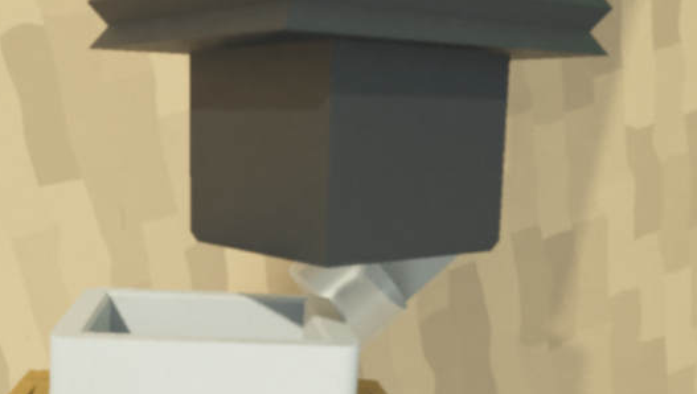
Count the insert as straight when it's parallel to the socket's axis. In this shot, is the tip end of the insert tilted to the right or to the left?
It's tilted to the right.
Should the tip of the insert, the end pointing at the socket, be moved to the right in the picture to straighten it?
No
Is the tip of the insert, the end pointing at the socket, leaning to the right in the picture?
Yes
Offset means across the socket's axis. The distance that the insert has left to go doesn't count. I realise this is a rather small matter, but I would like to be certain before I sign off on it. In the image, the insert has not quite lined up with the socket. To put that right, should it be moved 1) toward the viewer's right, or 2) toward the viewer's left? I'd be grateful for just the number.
2
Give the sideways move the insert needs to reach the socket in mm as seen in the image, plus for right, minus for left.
-14.5 mm
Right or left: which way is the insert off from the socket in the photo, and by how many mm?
Right, 14.5 mm
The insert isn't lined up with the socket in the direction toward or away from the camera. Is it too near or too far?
Too near
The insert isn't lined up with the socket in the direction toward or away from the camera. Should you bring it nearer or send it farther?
Farther
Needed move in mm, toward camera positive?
-4.1 mm
